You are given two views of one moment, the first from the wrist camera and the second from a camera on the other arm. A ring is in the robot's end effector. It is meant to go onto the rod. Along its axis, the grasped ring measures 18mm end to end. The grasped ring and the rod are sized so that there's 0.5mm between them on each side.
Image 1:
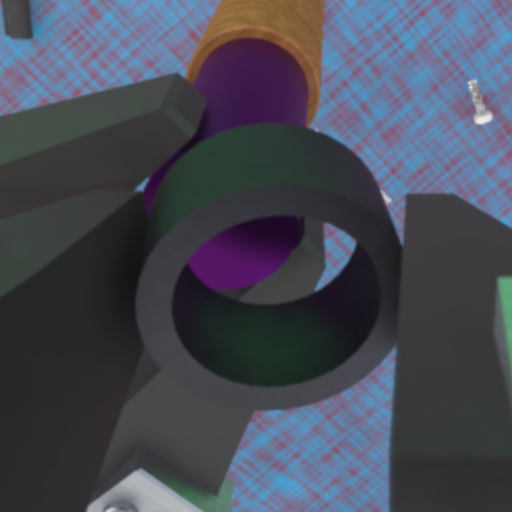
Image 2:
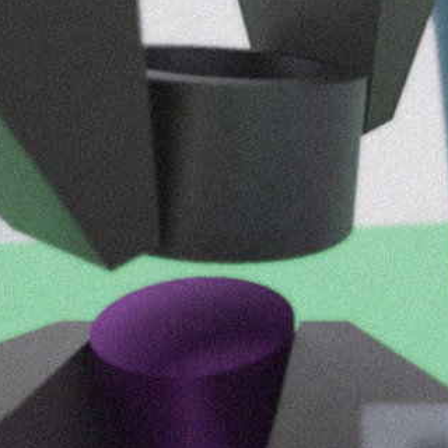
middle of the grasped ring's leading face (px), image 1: [271, 230]
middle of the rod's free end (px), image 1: [218, 223]
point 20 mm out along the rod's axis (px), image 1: [198, 303]
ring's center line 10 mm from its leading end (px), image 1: [275, 270]
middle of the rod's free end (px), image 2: [194, 320]
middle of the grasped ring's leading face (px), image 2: [220, 218]
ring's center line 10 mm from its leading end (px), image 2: [221, 132]
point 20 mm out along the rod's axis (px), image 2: [174, 148]
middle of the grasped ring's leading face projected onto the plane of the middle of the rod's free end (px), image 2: [226, 285]
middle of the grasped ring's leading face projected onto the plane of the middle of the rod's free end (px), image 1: [275, 200]

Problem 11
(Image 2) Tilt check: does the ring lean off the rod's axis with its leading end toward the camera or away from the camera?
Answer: toward

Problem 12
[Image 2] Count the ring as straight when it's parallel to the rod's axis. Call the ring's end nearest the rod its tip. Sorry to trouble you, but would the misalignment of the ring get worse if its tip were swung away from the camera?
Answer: No

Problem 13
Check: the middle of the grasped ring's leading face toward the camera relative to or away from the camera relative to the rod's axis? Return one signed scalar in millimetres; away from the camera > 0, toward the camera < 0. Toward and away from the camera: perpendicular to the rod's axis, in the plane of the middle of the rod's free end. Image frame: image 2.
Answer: +8.2

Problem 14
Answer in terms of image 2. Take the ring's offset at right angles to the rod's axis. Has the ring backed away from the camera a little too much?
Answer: Yes

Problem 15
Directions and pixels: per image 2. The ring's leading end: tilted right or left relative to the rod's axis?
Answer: left

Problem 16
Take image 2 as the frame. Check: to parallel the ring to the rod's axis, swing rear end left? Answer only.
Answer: yes

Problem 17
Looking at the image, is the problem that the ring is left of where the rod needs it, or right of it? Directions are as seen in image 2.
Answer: It's right of it.

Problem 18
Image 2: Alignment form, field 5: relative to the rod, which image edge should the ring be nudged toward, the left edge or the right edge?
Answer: Left edge

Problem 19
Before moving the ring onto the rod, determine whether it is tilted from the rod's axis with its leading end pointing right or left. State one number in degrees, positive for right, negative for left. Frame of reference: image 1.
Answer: -7

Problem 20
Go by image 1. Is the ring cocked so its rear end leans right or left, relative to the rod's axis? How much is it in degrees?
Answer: 7° right
